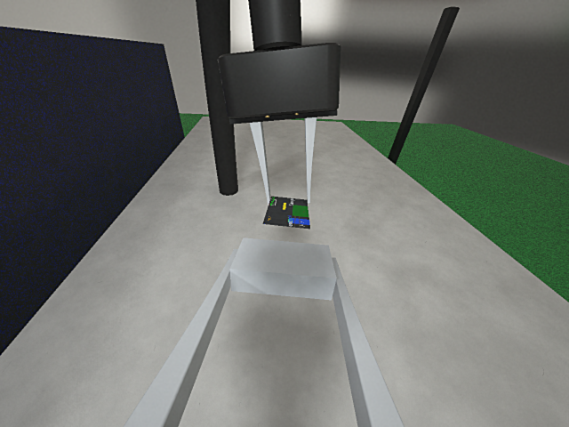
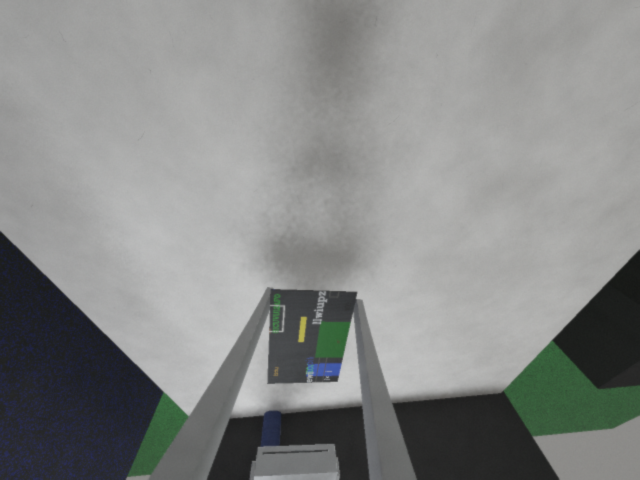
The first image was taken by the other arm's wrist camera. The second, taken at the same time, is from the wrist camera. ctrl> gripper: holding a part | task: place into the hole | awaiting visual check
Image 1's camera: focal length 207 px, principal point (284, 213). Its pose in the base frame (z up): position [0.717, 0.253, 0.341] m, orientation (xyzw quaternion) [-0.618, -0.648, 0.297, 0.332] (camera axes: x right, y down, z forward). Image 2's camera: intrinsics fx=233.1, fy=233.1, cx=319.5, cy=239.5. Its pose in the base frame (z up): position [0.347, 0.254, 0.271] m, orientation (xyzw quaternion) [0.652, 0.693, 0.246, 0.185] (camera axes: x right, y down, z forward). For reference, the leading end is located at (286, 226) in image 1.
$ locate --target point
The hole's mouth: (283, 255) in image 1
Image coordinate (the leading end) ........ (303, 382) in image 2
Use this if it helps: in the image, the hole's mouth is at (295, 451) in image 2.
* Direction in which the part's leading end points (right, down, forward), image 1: [-0.05, 0.44, -0.90]

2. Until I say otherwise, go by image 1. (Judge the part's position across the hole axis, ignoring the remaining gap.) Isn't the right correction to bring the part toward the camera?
Yes
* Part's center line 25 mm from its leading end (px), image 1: (287, 216)
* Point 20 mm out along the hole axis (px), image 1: (284, 241)
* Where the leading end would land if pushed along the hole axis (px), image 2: (296, 434)

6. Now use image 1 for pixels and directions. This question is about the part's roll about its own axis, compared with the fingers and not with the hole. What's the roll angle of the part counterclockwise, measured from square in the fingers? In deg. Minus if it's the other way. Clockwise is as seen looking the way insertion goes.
+10
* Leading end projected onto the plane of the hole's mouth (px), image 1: (282, 267)

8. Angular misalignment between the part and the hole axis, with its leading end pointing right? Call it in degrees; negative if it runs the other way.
0
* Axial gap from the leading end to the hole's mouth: 69.7 mm
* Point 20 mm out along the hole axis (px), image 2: (297, 438)
